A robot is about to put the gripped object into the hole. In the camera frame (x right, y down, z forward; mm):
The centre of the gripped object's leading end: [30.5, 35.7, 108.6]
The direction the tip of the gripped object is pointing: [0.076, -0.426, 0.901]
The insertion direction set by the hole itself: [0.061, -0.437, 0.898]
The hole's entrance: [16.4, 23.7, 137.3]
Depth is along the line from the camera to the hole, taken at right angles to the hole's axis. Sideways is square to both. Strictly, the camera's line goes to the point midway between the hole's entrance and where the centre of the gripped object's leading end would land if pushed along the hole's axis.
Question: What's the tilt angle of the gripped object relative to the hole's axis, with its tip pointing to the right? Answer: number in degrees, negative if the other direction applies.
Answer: 1
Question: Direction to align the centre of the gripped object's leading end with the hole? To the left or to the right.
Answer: Left
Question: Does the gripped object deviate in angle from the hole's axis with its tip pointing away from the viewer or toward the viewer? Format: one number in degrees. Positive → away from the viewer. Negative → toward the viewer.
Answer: 1
